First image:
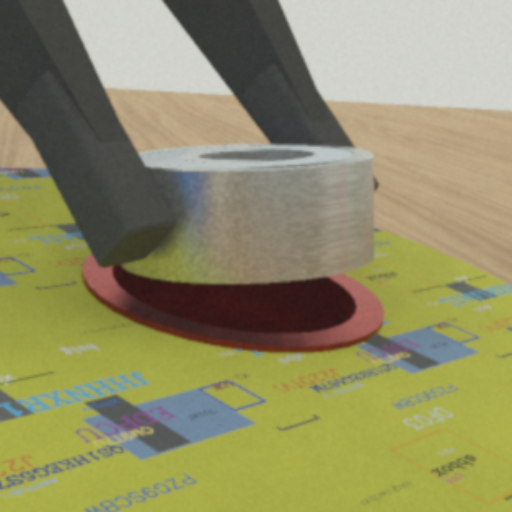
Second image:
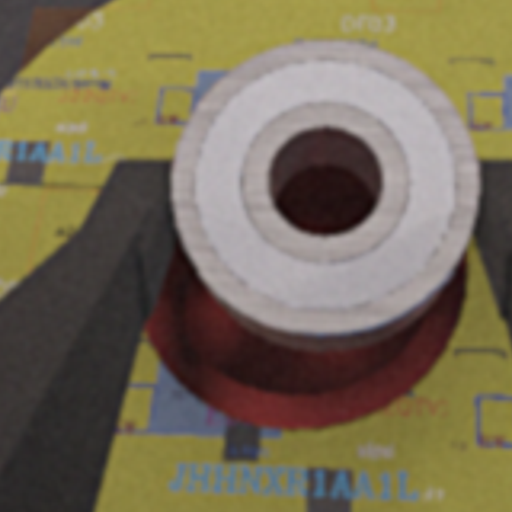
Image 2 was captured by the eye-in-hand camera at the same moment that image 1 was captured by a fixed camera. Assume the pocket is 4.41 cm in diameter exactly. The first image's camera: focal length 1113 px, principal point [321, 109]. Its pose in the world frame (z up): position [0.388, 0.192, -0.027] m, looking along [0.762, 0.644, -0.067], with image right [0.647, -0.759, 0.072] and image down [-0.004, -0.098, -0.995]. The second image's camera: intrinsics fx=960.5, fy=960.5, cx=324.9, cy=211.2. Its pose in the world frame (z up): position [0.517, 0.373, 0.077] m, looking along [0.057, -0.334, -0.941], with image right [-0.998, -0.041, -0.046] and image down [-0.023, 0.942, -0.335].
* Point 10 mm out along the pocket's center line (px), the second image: [296, 236]
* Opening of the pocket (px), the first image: [235, 285]
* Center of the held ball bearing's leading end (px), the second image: [325, 213]
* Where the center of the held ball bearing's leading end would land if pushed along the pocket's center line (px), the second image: [327, 234]
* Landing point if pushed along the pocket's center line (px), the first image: [240, 298]
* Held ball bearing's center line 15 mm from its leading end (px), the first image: [246, 169]
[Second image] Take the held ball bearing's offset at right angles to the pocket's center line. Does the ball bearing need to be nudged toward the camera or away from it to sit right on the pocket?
Toward it
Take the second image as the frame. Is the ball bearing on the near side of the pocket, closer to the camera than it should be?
No
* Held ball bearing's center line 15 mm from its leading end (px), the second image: [325, 185]
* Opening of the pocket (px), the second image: [301, 264]
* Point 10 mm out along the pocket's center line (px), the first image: [245, 231]
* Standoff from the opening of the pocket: 7.6 mm
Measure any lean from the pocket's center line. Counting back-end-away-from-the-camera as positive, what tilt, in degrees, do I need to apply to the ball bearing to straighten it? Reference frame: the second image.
12.5 degrees
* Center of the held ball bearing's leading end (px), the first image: [248, 256]
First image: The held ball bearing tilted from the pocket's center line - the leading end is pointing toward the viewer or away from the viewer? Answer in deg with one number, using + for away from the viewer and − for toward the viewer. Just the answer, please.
-6.2
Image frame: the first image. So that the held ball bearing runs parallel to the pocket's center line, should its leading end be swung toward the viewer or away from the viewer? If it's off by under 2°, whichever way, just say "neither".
Away
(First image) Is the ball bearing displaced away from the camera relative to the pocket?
No
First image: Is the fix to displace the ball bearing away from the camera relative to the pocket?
Yes
